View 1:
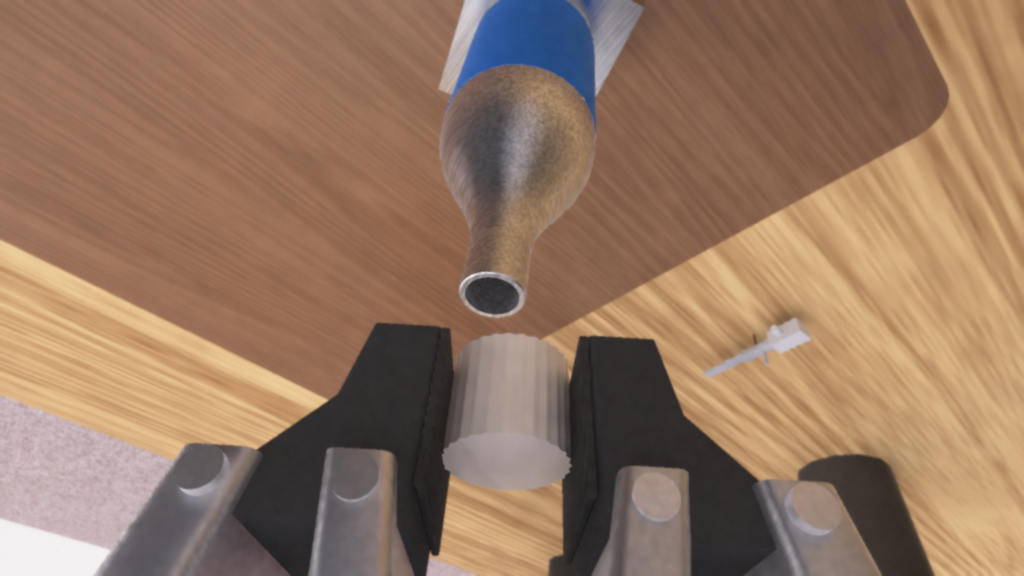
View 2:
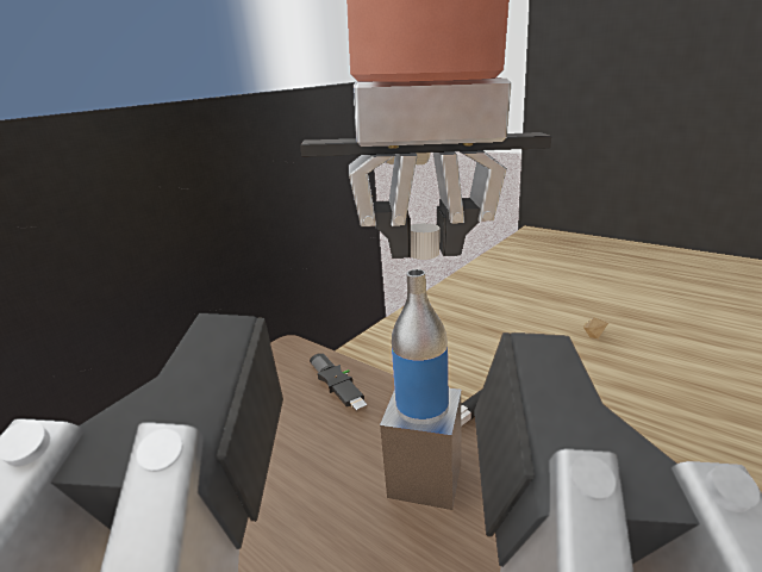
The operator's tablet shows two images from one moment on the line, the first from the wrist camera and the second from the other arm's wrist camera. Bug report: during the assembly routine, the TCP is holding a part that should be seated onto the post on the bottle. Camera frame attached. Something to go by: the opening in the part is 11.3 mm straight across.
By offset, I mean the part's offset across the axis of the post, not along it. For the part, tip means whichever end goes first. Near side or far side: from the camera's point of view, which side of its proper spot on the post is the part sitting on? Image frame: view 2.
Near side
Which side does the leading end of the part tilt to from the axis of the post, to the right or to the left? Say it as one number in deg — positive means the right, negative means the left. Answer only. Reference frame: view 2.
-3
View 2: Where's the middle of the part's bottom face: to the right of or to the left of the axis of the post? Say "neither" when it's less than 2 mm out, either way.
right
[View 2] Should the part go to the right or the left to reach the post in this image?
The left
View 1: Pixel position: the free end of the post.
(492, 296)
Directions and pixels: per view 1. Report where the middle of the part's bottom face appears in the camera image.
(511, 368)
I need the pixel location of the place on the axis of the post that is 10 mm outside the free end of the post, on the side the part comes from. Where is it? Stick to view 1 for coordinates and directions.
(483, 347)
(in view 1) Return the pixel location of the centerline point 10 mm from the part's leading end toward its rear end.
(507, 430)
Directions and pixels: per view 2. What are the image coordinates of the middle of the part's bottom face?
(423, 254)
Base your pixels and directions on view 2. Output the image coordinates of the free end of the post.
(416, 272)
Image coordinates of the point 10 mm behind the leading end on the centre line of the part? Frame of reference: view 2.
(423, 236)
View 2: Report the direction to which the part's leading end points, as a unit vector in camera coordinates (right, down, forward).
[0.03, 0.91, 0.42]
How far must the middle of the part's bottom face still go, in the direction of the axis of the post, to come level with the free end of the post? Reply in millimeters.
11.5 mm
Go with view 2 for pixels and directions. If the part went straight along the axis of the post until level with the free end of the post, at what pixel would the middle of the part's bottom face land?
(424, 273)
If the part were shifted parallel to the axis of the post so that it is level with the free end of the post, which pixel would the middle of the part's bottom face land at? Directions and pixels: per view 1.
(518, 309)
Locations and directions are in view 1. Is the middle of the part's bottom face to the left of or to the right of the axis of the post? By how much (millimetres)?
right, 4.5 mm
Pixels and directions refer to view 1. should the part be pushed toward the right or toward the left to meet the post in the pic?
toward the left
